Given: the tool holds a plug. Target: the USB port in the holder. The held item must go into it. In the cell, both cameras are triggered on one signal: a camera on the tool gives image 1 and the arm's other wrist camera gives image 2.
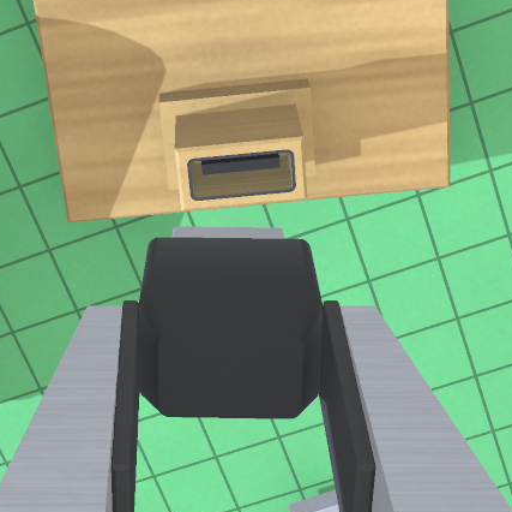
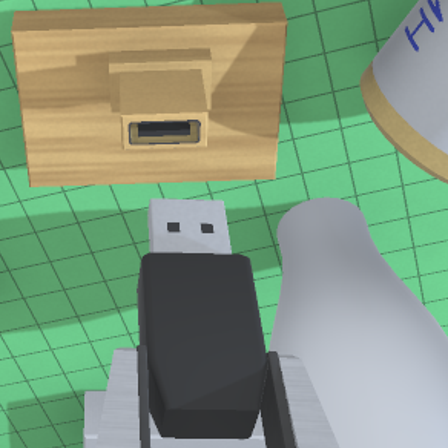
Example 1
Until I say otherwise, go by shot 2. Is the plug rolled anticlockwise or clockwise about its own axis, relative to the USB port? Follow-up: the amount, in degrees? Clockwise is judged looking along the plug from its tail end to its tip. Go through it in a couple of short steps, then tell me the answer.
Across its tip, its midline runs from [148, 206] to [221, 208]
Matched to the USB port, that would run from [148, 208] to [222, 205]
So it's rolled about 6° clockwise
Final answer: Clockwise, 6 deg

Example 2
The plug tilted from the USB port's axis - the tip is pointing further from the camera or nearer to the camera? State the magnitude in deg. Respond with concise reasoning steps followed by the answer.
If it were straight, the plug would be seen about 47° from end-on
It's seen about 52° from end-on
Its tail end leans 52 - 47 = 5° further from the camera, so its tip points nearer to the camera
Final answer: Nearer, 5 deg

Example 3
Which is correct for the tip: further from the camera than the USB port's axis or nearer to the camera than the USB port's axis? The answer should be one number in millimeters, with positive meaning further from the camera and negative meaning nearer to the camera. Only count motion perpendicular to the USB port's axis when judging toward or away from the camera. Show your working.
Shot 2: tip at [185, 207], USB port at [164, 132]
Shot 1: tip at [227, 245], USB port at [241, 175]
Let g be the gap along the axis, d the offset away from shot 2's camera, and s the offset to the right in shot 2
s ≈ 2.3 mm
In shot 2 it looks 12.1 mm out along the axis: 0.67 g + 0.74 d - 0.01 s = 12.1
In shot 1 it looks 7.5 mm out along the axis: 0.36 g - 0.93 d + 0.06 s = 7.5
Solving: g = 18.8 mm, d = -0.6 mm
Final answer: -0.6

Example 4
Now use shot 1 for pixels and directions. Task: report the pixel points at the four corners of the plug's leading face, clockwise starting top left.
[173, 225], [282, 227], [281, 266], [173, 264]

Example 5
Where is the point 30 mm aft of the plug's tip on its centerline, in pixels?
[229, 355]

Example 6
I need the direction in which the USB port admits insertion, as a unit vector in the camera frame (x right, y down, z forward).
[0.01, -0.45, 0.90]

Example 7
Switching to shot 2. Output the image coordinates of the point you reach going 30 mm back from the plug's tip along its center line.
[205, 390]

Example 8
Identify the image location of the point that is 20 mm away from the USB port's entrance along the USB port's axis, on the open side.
[171, 216]

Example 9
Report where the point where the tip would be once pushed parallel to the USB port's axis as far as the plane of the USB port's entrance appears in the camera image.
[177, 128]

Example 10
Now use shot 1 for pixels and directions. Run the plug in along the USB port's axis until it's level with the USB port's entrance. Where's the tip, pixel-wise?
[223, 183]

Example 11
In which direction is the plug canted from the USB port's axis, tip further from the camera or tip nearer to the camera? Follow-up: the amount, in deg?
Further, 5 deg

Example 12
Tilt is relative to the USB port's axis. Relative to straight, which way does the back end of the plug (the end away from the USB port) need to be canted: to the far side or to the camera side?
Far side
